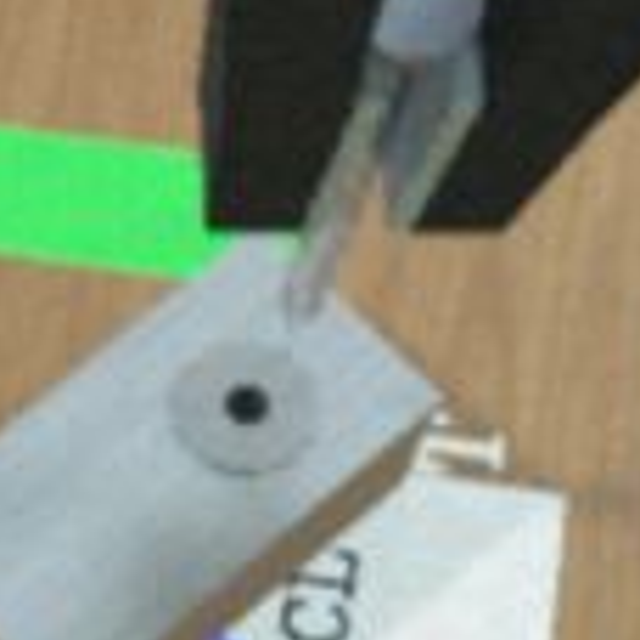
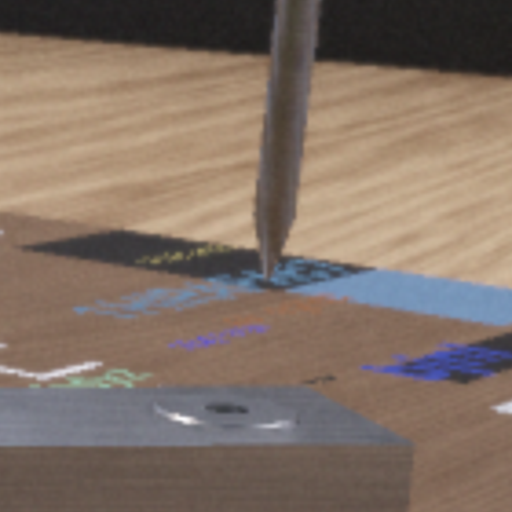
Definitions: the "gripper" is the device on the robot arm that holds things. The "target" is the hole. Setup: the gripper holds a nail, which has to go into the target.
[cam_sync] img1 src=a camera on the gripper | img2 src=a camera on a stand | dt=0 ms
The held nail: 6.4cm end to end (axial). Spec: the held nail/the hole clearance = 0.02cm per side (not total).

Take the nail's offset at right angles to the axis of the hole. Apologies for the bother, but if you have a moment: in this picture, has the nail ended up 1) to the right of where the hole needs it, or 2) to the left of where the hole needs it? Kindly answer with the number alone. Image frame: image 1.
1
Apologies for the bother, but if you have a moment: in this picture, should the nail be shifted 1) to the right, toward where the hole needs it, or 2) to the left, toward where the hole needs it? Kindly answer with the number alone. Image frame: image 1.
2
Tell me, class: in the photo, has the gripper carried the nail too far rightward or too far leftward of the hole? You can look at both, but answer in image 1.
It has carried it too far rightward.
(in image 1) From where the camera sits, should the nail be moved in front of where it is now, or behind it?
in front
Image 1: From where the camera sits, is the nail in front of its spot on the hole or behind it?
behind
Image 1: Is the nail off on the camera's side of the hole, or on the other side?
the other side
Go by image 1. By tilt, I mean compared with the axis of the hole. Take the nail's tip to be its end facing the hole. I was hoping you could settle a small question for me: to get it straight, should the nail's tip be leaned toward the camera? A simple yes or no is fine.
Yes
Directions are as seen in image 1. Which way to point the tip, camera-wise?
Toward the camera.
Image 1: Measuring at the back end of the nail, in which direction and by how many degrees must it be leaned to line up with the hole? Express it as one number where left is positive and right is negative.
+3°
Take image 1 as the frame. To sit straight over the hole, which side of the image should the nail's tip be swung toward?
Right
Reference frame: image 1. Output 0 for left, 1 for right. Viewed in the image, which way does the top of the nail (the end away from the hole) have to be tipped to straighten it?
0
